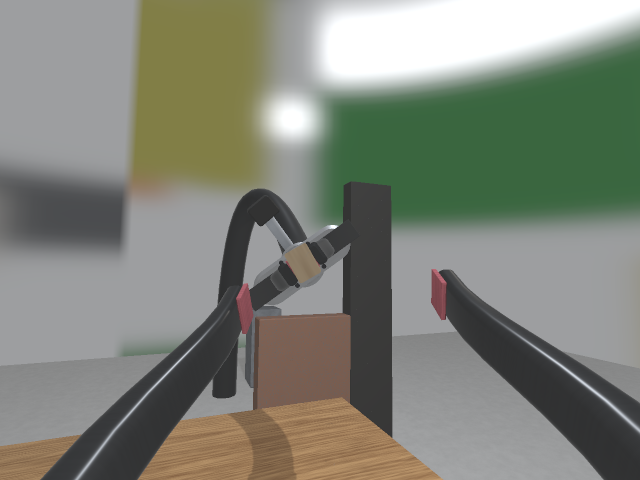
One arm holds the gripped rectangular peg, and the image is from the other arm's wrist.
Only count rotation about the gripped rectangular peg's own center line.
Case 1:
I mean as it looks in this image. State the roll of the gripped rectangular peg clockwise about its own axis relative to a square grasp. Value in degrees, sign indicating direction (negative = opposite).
6
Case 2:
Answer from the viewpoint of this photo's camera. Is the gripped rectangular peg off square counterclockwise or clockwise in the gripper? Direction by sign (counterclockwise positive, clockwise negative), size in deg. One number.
-6
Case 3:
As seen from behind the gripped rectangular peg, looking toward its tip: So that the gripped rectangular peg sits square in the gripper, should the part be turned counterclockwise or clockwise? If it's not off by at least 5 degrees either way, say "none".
Clockwise
